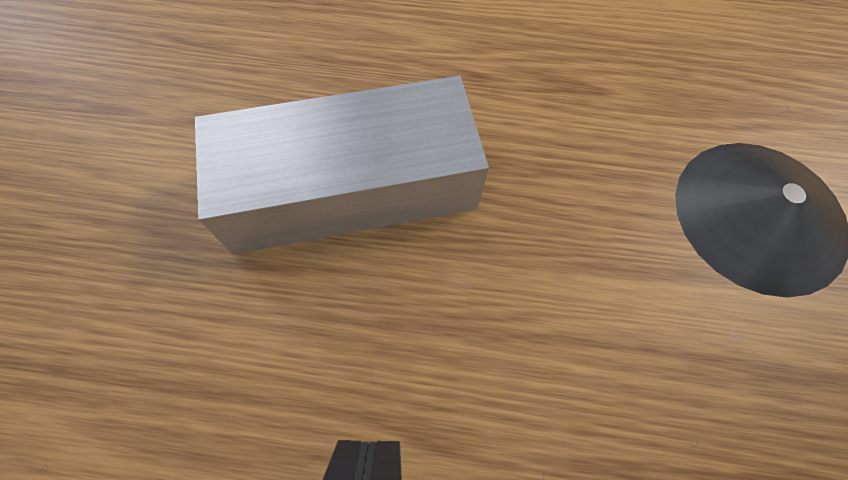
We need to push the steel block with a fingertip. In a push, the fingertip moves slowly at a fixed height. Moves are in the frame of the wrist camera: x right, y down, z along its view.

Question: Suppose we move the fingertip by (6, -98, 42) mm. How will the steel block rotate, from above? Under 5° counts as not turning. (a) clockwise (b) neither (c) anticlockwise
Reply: c

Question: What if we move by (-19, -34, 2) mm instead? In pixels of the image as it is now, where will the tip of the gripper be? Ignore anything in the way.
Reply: (300, 328)
